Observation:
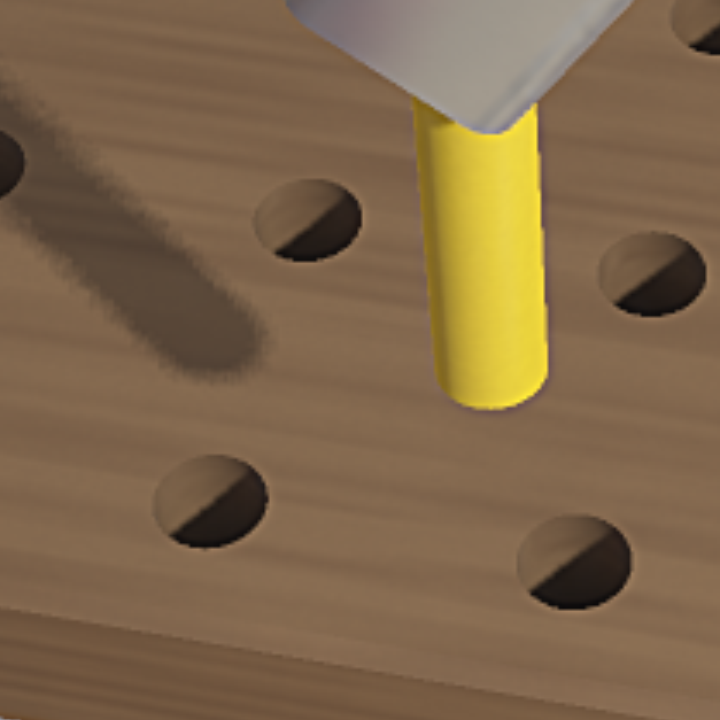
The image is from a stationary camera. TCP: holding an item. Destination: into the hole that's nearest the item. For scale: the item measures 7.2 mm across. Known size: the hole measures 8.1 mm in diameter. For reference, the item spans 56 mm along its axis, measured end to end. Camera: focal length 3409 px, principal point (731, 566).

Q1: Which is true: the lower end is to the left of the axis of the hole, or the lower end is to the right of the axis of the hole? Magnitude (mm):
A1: 5 mm left
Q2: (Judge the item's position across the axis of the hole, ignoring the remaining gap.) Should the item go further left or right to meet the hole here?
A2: right
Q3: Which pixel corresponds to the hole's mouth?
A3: (574, 561)
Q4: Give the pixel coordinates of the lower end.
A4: (491, 377)
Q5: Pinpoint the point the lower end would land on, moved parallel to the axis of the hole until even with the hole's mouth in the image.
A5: (510, 588)
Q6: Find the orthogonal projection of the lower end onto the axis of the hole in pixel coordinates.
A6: (561, 349)
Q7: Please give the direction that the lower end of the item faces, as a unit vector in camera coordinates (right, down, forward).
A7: [-0.01, 0.63, 0.78]
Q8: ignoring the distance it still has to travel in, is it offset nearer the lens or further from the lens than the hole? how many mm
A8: nearer the lens, 2 mm
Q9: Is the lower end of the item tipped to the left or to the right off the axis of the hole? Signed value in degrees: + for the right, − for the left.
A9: -0.8
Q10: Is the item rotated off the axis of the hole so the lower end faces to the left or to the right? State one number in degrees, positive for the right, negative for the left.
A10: -0.8
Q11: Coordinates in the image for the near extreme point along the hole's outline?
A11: (578, 610)
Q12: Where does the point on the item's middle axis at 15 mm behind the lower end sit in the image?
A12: (480, 208)
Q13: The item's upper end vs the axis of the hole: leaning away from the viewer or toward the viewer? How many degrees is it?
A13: 4.7° away
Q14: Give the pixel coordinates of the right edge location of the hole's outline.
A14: (632, 557)
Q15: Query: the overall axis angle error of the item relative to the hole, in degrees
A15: 4.8
